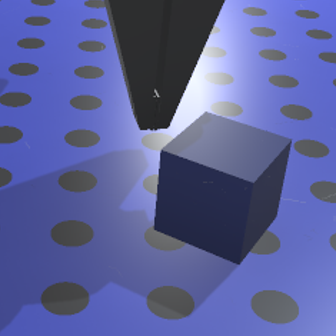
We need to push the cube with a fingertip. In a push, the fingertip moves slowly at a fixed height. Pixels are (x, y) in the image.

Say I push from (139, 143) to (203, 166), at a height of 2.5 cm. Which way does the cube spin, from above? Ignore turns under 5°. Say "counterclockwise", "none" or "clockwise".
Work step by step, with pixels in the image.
In the image, it goes mostly right.
The center of mass is at (221, 185). Projected to the push's height, it's at (223, 172).
The push's line passes through the center of mass.
Pushing right, through the center of mass, slides it with almost no turn.
Answer: none
